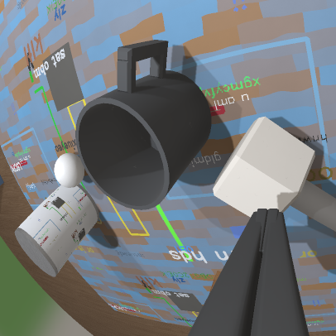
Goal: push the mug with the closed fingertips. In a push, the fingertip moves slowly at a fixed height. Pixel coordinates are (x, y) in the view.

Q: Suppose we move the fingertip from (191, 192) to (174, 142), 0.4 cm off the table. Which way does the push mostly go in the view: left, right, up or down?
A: up

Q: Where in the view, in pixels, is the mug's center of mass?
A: (150, 124)

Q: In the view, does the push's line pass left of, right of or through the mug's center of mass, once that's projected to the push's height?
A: Through it

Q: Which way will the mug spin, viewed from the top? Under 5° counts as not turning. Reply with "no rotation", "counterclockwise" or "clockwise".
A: no rotation
